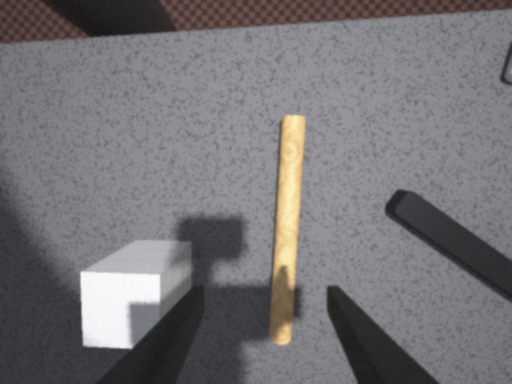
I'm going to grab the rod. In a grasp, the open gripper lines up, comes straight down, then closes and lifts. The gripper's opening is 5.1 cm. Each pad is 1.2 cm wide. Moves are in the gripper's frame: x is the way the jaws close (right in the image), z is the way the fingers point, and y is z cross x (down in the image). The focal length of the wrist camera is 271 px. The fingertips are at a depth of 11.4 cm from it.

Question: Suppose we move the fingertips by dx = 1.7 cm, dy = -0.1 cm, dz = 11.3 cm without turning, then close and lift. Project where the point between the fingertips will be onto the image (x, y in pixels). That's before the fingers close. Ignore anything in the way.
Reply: (284, 231)

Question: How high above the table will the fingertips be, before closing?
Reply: 0.8 cm

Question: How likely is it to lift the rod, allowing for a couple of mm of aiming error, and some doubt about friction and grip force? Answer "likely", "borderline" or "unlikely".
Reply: likely

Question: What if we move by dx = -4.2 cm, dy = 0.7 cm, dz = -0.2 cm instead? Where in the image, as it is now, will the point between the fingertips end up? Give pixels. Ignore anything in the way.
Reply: (164, 316)

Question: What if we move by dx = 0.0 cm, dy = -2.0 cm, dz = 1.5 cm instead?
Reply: (264, 241)

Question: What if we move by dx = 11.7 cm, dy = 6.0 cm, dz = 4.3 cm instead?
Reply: (466, 361)

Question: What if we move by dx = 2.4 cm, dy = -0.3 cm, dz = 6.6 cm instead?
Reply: (301, 245)

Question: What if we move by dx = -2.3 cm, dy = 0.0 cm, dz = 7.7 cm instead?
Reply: (231, 245)

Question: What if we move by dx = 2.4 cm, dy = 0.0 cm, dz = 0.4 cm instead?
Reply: (320, 293)

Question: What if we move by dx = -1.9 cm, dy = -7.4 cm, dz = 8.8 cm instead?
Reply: (237, 139)

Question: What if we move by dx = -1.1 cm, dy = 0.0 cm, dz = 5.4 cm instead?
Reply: (246, 255)
